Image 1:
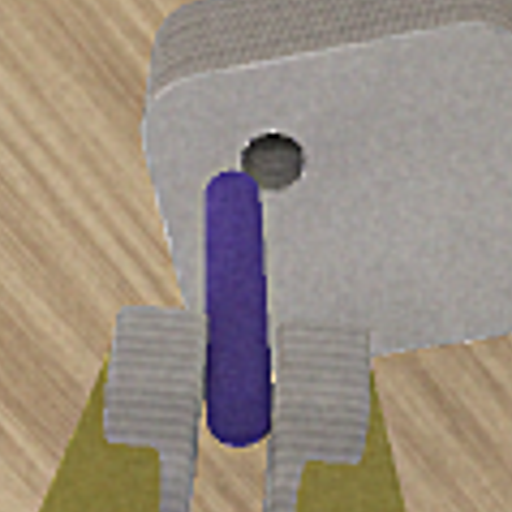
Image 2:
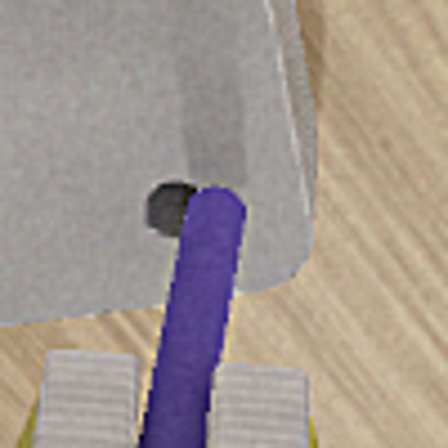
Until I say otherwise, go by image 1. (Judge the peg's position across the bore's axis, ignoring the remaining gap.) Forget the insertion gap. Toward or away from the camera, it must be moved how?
Toward the camera

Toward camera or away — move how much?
2.4 mm toward the camera.

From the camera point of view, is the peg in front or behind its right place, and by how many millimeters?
Behind, 2.4 mm

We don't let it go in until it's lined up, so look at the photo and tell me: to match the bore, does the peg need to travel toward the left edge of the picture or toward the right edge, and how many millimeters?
Toward the right edge, 4.3 mm

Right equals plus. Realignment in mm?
4.3 mm

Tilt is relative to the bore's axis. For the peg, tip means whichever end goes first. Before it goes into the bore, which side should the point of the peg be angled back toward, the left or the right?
It should be angled back toward the right.

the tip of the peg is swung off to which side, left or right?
left

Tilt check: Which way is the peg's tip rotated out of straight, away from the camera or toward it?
The tip is rotated 3° away from the camera.

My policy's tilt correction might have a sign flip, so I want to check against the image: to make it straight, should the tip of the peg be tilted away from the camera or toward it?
The tip should be tilted toward the camera.

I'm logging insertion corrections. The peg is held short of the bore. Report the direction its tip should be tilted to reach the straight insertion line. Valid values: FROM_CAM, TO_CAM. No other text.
TO_CAM
